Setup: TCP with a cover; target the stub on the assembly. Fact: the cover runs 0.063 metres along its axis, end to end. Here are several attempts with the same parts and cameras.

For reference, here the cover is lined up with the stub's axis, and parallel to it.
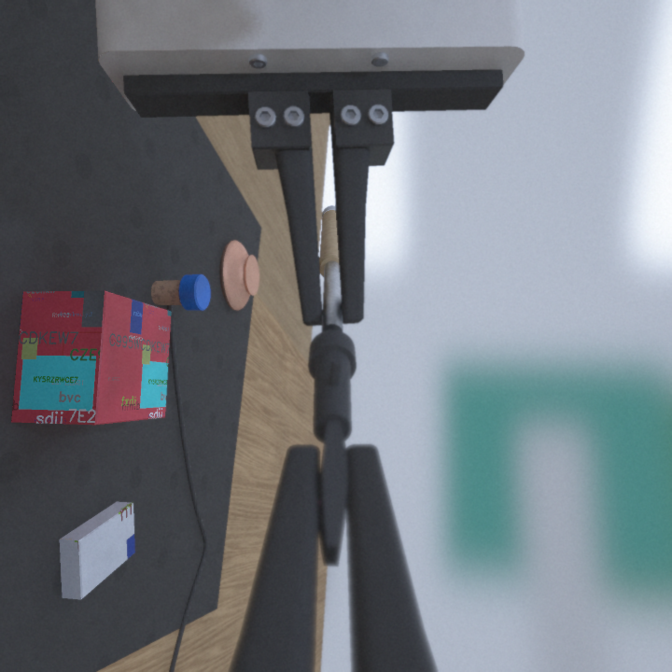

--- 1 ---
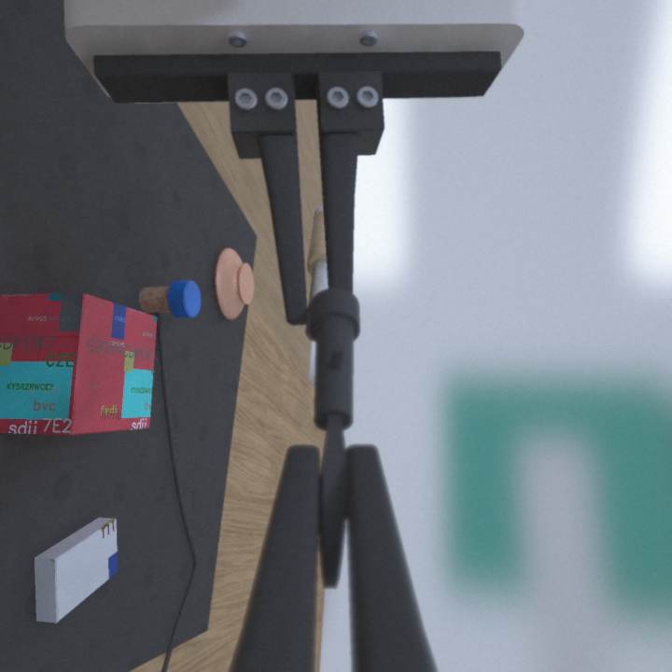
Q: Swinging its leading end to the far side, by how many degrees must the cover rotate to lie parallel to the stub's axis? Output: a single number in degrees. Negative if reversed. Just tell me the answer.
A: 21
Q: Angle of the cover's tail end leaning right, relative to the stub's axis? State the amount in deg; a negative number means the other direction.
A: 0
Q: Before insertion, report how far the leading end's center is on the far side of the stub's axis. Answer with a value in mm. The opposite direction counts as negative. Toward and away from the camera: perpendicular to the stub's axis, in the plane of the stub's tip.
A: -7.9
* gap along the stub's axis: 2.1 mm

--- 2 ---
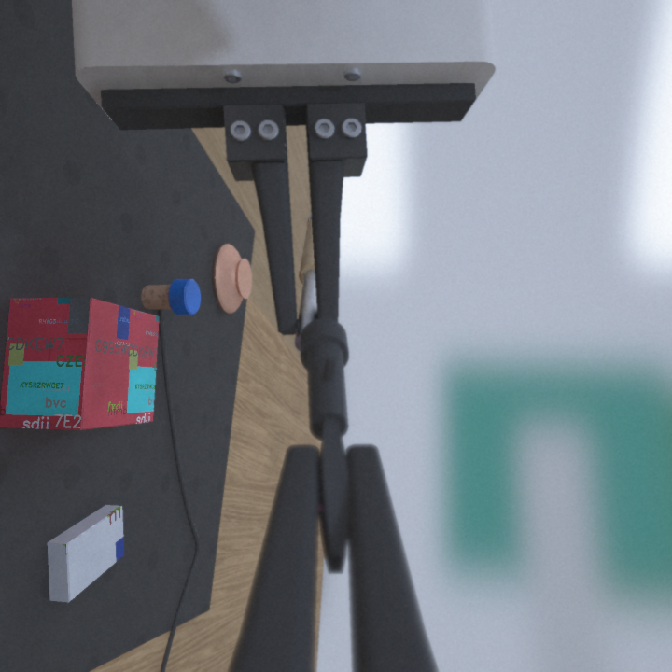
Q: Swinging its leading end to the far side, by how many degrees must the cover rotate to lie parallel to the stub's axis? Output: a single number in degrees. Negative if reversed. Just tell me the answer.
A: 5
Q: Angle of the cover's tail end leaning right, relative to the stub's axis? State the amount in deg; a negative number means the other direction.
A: 3
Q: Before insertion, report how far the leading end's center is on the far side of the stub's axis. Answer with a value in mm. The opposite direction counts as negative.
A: -7.8
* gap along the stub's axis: 11.0 mm

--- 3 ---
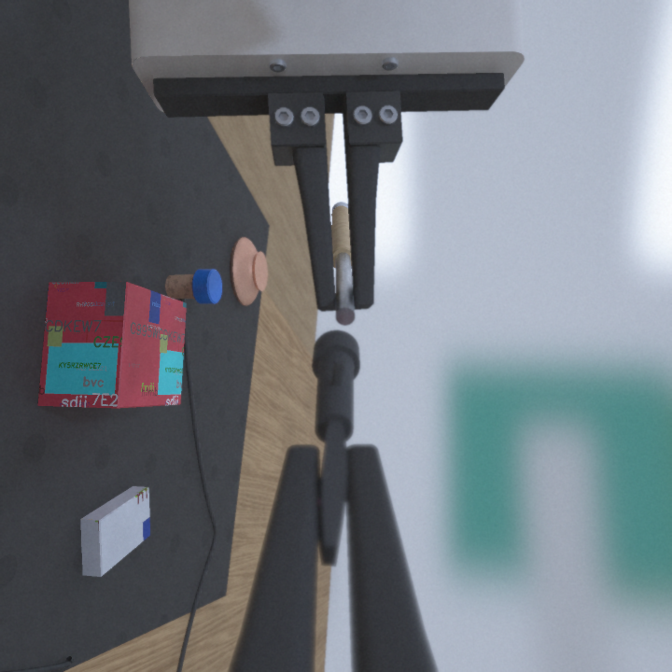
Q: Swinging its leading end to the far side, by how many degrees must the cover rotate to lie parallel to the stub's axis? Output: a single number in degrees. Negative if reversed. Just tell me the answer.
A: 0
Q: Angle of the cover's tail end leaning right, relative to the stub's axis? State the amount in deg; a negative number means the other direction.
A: -1
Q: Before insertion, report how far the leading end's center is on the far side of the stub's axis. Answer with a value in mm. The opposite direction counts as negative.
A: -0.6
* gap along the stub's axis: 21.8 mm

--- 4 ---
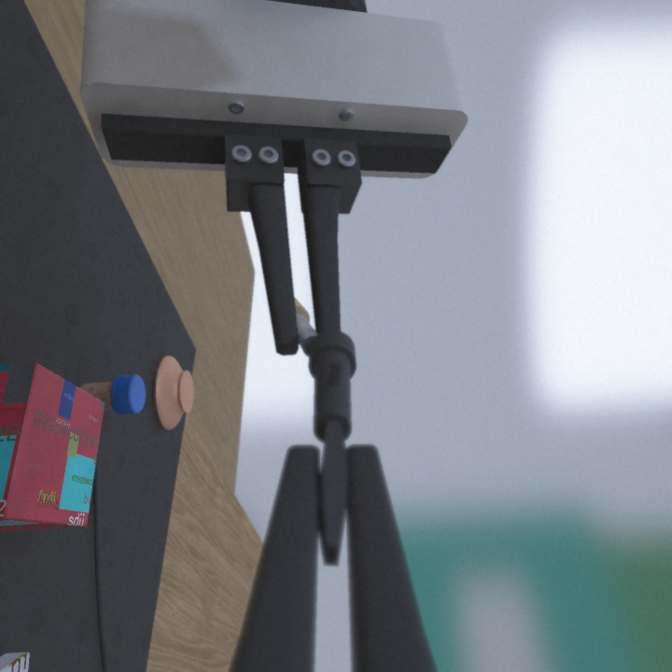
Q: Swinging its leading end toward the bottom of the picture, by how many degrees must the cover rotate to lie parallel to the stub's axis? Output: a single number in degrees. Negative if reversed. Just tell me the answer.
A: 17
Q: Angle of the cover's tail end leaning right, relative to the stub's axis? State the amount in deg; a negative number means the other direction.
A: -8
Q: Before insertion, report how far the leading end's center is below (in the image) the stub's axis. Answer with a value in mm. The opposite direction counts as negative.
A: 0.5
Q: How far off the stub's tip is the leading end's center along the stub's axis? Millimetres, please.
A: Hard to tell from nearly end-on: about 0 to 7 mm. A look from the side would help.

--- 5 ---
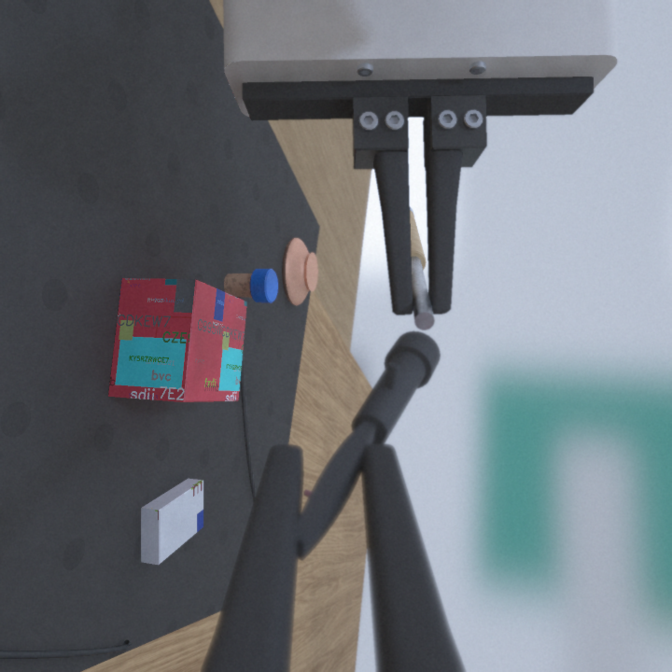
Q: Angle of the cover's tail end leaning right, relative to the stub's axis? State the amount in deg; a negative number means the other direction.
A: -20
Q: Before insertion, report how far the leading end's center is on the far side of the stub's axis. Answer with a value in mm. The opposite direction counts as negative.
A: -3.6
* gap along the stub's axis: 24.4 mm

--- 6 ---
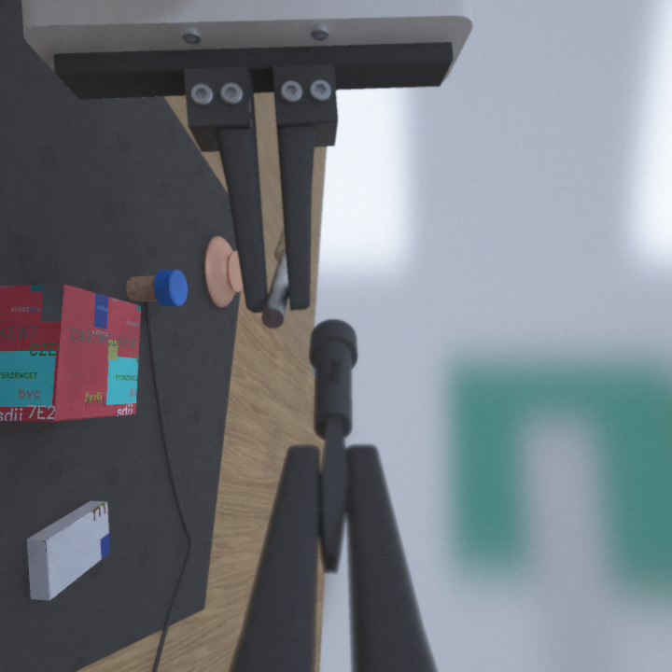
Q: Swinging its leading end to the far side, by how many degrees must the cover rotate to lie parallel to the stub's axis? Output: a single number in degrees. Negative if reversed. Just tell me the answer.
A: 5
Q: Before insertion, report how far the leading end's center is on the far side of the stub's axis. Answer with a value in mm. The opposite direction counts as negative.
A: 0.4
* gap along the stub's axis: 6.5 mm

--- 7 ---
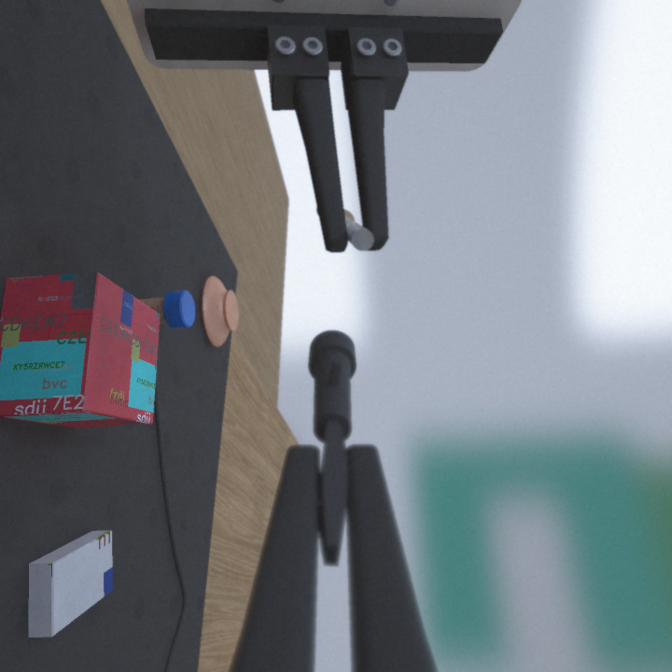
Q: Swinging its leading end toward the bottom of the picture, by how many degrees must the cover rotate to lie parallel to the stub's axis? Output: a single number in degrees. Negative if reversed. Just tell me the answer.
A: 9
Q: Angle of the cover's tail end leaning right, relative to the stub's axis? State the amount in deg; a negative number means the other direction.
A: -5
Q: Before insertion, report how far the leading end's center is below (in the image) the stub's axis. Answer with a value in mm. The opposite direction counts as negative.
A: 26.4
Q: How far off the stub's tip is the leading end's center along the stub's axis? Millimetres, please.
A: Hard to tell from nearly end-on: about 3 to 18 mm. A look from the side would help.
